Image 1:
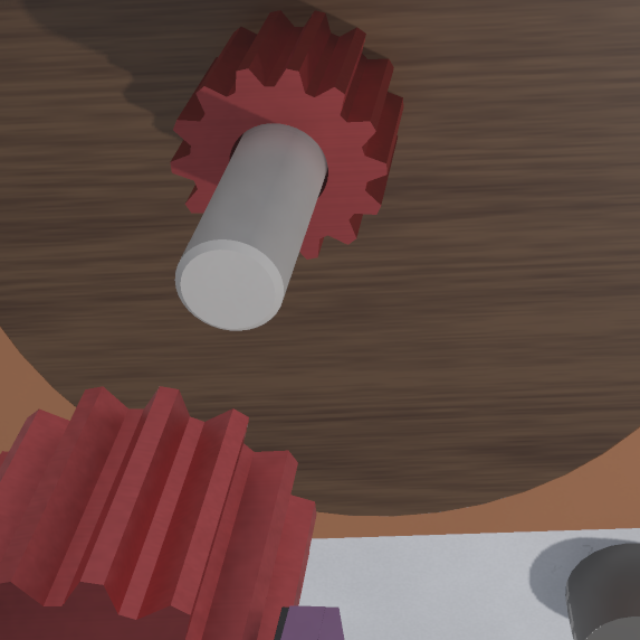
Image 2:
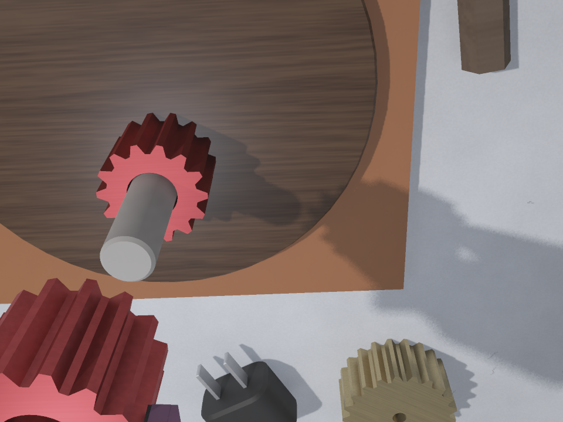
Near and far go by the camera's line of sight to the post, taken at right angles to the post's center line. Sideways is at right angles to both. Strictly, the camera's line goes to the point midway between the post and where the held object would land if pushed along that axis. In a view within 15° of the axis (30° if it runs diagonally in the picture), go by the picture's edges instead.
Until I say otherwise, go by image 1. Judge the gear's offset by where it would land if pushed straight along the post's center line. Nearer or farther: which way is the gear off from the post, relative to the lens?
Farther
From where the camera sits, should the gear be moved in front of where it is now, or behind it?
in front
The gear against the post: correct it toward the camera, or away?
toward the camera
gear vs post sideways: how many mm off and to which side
1.9 mm, right
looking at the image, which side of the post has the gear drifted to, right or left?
right
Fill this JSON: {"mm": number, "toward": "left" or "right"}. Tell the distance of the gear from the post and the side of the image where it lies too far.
{"mm": 1.9, "toward": "right"}
